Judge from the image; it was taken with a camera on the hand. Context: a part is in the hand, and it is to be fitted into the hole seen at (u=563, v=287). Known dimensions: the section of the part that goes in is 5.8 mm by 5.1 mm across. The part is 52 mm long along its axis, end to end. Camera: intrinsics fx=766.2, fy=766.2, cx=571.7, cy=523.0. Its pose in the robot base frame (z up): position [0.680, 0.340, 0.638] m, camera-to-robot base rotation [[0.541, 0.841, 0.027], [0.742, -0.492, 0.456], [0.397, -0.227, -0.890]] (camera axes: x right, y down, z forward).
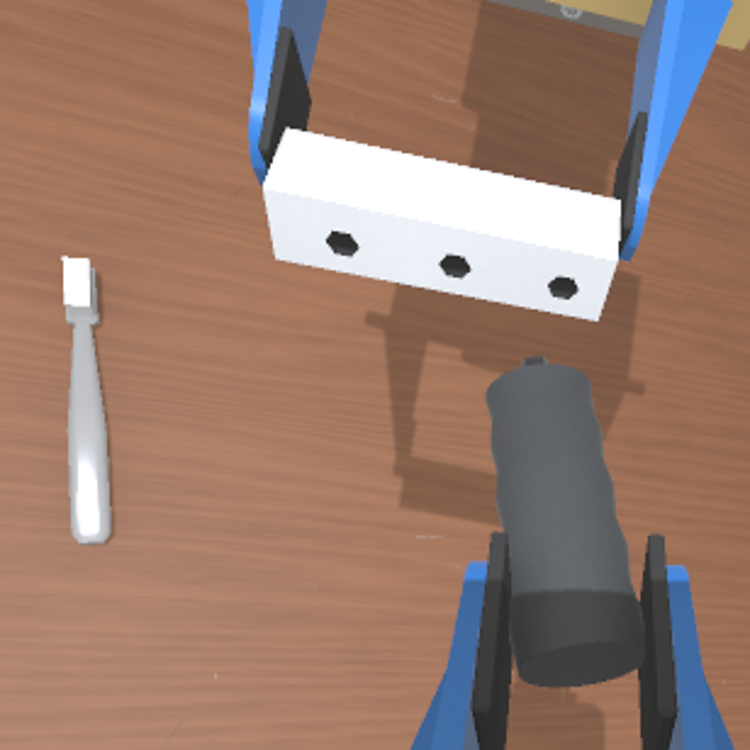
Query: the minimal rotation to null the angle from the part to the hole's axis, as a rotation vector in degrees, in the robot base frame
[10, 8, -7]

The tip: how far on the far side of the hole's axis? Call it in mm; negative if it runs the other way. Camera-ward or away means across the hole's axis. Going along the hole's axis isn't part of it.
-9

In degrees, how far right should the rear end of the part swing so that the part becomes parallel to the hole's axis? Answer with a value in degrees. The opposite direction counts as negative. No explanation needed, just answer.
-10.6

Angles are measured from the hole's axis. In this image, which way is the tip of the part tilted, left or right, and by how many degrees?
Left, 10.6 degrees

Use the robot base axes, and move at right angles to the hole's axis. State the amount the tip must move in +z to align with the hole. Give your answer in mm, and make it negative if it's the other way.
-8

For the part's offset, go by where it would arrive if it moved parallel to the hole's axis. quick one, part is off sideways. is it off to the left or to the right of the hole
to the left

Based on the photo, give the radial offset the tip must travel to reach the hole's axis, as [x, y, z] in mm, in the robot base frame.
[5.6, 3.3, -7.6]

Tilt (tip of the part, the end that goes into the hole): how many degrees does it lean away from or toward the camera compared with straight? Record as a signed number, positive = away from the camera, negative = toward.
9.7°

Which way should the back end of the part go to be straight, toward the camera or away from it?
Away from the camera, by 9.7°.

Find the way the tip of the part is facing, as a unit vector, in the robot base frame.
[-0.72, 0.56, -0.41]

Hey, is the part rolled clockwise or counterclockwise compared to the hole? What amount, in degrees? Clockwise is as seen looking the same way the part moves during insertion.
12.8 degrees counterclockwise

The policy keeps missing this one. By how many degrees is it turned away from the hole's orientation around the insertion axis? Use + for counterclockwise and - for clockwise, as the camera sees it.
12.8°

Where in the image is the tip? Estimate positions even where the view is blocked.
(534, 368)

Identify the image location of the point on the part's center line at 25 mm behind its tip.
(554, 488)

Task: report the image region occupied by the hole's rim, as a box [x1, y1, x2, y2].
[547, 276, 578, 299]

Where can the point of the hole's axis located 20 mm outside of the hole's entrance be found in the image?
(555, 371)

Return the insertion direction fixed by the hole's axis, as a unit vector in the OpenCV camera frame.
[0.06, -0.87, 0.48]

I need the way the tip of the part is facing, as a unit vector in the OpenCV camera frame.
[-0.14, -0.79, 0.60]

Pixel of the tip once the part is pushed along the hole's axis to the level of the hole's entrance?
(548, 245)

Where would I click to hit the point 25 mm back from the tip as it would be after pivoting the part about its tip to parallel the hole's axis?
(519, 505)
